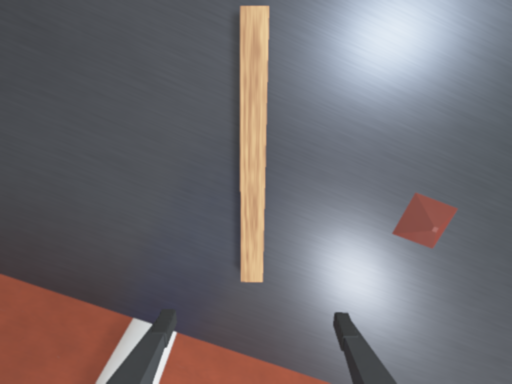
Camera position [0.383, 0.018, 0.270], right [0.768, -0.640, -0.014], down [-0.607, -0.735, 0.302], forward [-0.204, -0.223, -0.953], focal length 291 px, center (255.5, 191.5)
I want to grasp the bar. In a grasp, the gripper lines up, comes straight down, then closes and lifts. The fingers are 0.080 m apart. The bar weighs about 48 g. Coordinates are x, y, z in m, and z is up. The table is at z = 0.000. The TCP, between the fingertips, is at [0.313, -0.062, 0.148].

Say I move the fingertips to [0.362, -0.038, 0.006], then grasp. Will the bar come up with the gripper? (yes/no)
yes

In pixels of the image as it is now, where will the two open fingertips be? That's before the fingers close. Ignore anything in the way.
[237, 162] and [324, 163]

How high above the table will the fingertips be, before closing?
0.006 m

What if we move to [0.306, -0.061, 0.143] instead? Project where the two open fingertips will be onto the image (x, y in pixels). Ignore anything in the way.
[168, 314] and [318, 317]

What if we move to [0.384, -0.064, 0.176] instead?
[294, 272] and [511, 275]

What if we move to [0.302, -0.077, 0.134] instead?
[187, 324] and [325, 327]

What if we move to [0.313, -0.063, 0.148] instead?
[178, 317] and [334, 320]

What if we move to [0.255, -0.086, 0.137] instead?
[141, 378] and [272, 380]

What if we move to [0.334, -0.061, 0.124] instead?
[212, 265] and [351, 267]

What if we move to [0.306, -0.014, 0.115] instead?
[126, 230] and [262, 232]

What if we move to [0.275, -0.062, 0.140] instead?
[132, 340] and [273, 342]
